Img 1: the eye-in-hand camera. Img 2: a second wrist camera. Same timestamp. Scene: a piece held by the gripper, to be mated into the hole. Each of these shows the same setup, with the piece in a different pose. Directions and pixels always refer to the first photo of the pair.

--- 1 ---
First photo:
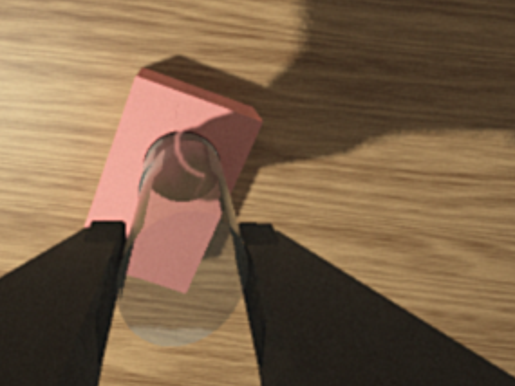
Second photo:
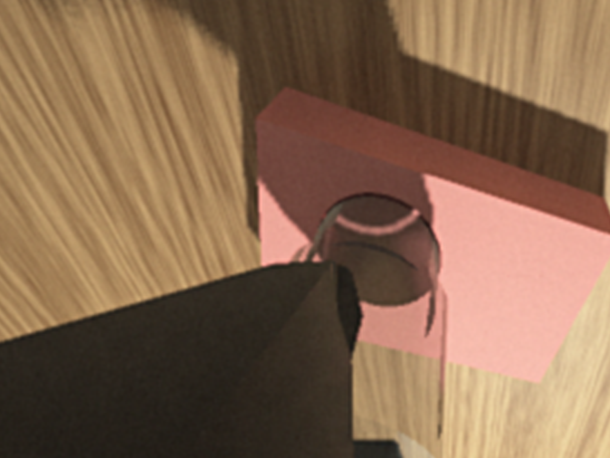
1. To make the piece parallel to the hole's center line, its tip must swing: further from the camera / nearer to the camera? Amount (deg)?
further, 0.2°
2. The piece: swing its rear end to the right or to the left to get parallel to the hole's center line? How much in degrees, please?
right, 0.1°
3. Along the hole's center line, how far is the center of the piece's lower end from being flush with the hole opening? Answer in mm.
0.2 mm

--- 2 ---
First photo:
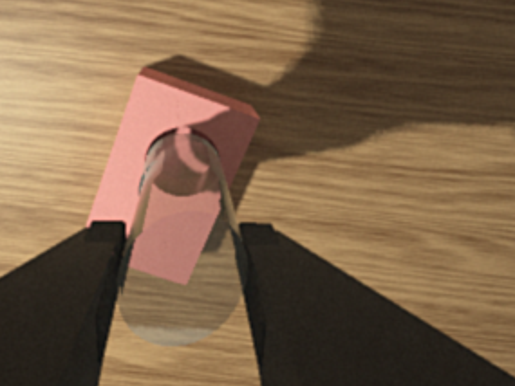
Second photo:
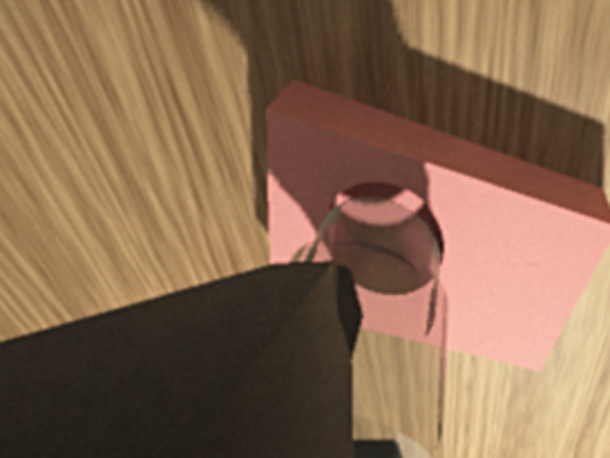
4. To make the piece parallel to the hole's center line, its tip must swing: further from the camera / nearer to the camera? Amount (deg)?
0.0°
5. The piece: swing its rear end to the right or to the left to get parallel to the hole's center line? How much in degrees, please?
right, 0.2°
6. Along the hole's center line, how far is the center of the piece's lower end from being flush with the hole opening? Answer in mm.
4.6 mm

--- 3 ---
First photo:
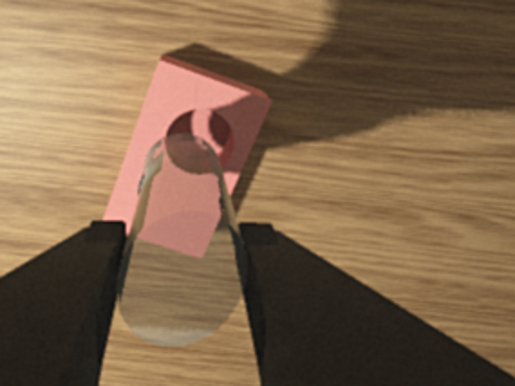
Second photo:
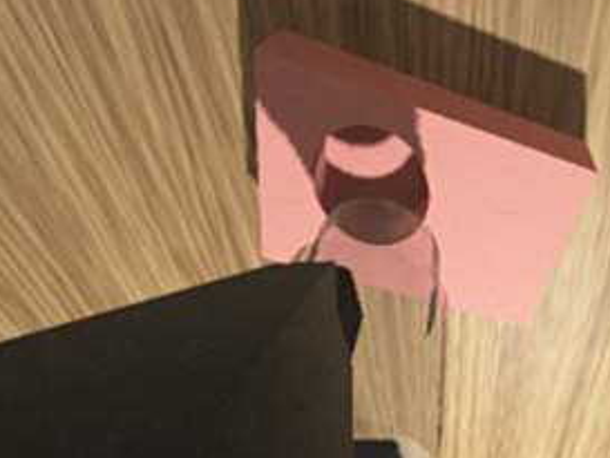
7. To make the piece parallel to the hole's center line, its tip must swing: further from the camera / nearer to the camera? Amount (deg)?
0.0°
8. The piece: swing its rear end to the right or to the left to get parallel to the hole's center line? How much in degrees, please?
0.0°
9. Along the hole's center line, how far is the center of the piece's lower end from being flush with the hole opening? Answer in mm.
15.5 mm
